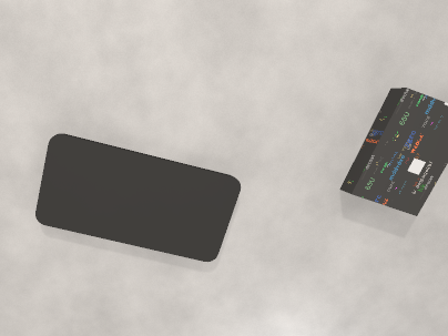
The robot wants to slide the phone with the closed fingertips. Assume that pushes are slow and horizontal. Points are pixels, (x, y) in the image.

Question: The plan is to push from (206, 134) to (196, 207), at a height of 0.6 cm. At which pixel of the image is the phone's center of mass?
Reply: (137, 200)

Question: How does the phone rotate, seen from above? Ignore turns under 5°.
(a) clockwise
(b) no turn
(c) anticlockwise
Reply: a
